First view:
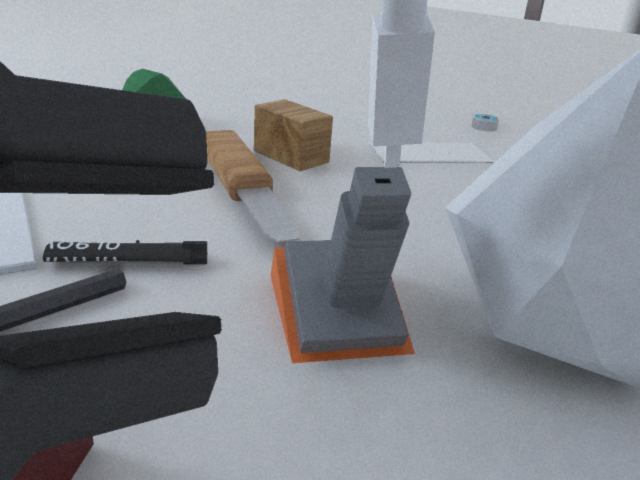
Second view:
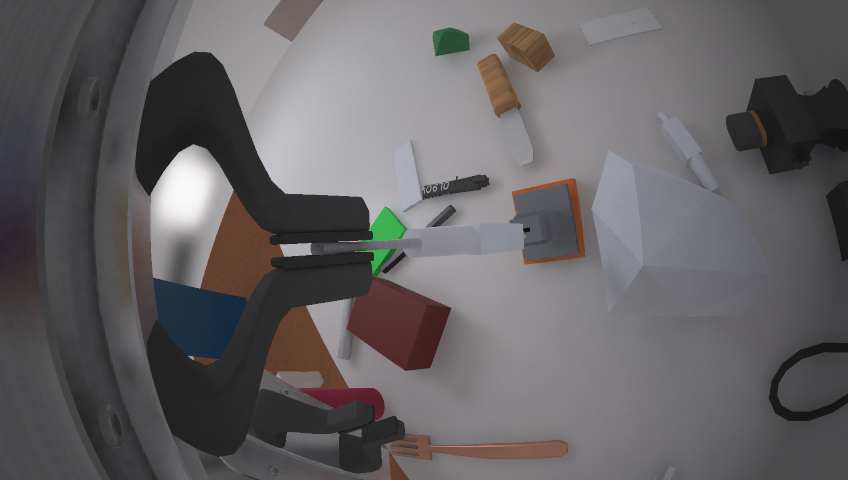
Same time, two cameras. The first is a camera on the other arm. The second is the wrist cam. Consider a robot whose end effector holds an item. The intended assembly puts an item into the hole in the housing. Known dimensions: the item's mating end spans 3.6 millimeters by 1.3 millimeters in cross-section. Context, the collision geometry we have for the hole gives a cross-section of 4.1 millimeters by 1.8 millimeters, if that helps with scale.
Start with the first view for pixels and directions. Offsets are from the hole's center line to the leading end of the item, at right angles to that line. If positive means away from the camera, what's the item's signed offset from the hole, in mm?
-2 mm
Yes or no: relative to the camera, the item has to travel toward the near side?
No
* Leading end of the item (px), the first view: [391, 165]
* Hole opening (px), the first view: [382, 180]
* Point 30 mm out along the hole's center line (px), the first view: [412, 78]
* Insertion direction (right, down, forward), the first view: [-0.13, 0.66, 0.73]
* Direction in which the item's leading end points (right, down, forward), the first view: [0.02, 0.71, 0.70]
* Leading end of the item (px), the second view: [521, 236]
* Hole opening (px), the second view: [525, 230]
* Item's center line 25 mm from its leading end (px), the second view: [486, 238]
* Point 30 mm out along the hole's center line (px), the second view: [496, 236]
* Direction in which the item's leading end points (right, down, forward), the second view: [0.72, -0.04, 0.70]
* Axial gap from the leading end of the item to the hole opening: 7 mm
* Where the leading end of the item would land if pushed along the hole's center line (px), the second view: [526, 234]
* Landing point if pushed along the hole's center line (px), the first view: [385, 186]
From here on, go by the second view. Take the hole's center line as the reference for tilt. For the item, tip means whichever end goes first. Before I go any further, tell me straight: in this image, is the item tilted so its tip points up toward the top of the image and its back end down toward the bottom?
No
